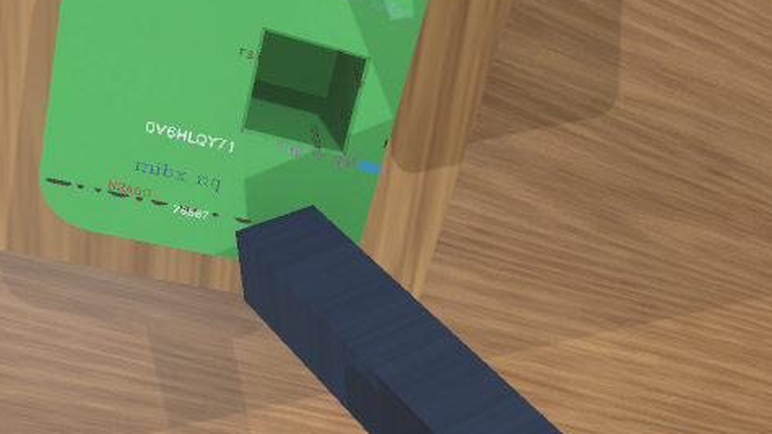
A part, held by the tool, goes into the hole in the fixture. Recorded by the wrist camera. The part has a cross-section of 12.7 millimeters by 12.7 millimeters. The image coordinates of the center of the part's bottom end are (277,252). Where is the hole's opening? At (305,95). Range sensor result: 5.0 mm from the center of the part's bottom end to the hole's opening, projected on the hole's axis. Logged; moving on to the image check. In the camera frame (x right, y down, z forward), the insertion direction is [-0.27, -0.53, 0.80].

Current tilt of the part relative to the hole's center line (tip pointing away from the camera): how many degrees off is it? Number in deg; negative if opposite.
-13
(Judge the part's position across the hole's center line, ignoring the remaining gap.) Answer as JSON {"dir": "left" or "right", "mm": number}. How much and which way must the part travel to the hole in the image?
{"dir": "right", "mm": 7.7}
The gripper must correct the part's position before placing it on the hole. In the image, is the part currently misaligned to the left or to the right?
To the left
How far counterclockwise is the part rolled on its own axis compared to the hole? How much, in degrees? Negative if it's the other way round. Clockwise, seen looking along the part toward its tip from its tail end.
20
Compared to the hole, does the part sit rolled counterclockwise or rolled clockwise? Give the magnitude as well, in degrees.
Counterclockwise, 20°
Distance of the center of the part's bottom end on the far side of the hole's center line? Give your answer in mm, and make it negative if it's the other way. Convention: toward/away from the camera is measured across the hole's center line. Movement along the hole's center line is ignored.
21.6
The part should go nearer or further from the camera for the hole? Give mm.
Nearer, 21.6 mm.
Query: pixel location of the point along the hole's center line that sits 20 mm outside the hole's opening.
(316,142)
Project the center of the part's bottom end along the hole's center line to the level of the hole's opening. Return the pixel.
(276,238)
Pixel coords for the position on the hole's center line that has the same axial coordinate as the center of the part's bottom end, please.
(308,105)
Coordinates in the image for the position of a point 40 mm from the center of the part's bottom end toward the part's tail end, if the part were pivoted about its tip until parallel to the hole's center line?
(294,393)
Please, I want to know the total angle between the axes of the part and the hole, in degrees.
28°
